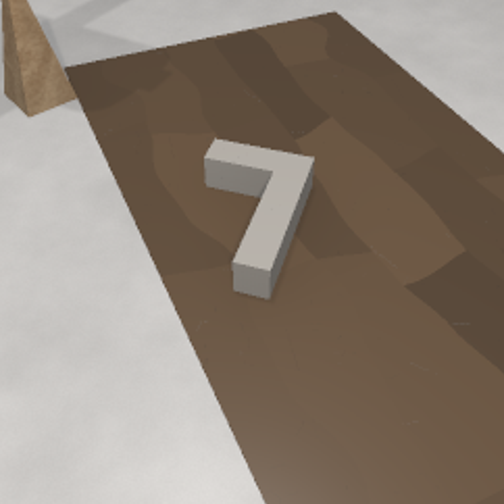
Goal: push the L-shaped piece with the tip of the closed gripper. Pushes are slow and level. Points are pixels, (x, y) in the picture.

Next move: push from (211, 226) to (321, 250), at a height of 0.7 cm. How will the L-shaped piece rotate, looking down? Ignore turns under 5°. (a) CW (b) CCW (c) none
b
